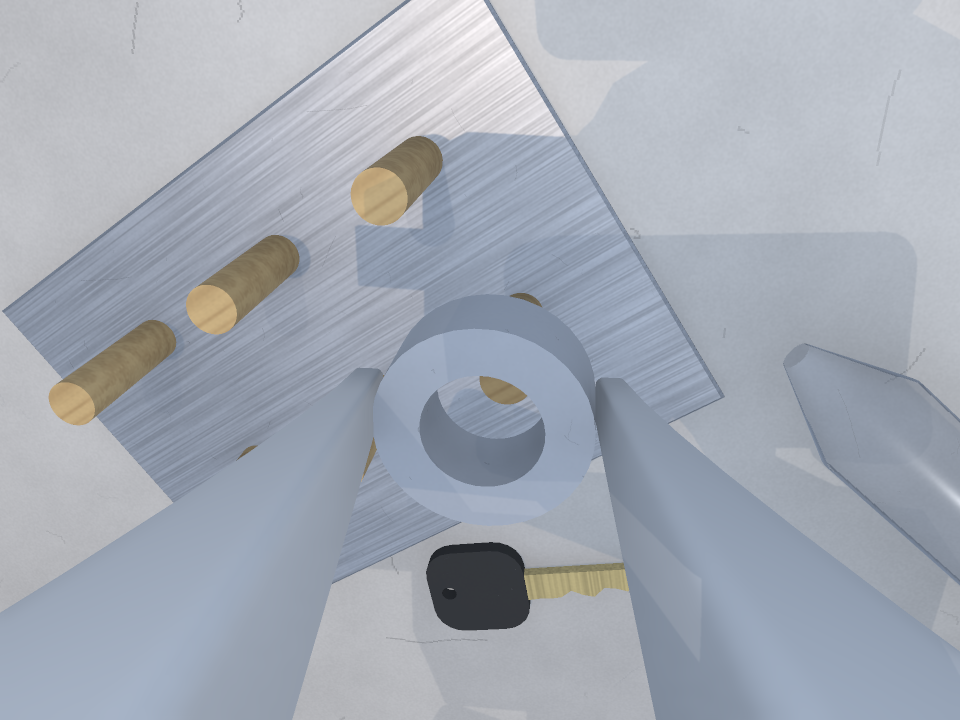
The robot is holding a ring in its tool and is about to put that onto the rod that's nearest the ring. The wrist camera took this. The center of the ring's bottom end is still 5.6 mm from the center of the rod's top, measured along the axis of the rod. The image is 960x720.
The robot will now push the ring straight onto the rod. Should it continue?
Yes. It's lined up and straight, so slide it straight on.

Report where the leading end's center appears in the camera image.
(493, 389)

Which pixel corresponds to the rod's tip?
(506, 380)

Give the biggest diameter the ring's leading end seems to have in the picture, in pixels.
202 px

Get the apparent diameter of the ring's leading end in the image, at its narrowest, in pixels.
178 px

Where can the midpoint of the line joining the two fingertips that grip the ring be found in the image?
(488, 390)

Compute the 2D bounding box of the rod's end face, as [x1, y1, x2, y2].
[479, 356, 532, 404]

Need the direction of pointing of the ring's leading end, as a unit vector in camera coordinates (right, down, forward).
[0.13, -0.41, 0.90]

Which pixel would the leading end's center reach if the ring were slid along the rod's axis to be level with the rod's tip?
(496, 375)

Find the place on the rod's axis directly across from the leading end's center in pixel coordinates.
(502, 394)
